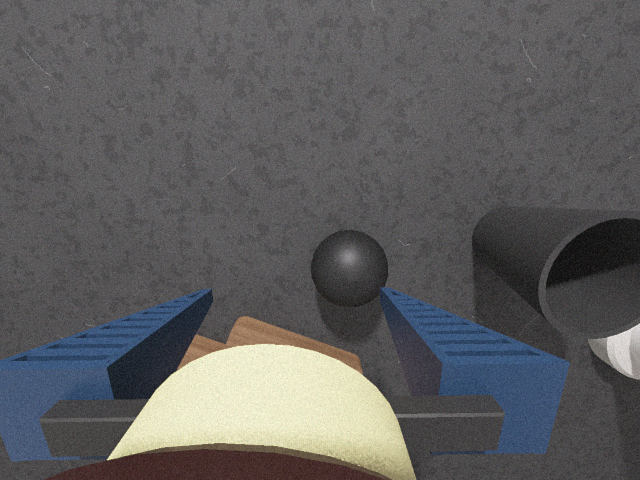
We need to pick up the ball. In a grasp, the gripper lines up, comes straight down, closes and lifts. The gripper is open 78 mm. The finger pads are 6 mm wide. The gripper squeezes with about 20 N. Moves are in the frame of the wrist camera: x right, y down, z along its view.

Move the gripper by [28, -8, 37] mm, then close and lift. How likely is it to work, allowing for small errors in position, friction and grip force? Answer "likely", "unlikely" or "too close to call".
unlikely

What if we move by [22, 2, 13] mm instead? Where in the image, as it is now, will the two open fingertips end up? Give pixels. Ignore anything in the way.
[266, 294] and [418, 292]

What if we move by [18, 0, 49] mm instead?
[269, 280] and [391, 279]

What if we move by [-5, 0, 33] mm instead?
[225, 284] and [359, 283]

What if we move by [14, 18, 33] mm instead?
[258, 315] and [392, 313]

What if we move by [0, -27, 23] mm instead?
[228, 238] and [371, 236]

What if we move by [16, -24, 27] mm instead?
[258, 243] and [397, 242]

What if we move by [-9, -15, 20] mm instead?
[210, 259] and [356, 258]

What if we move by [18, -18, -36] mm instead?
[225, 263] and [455, 261]
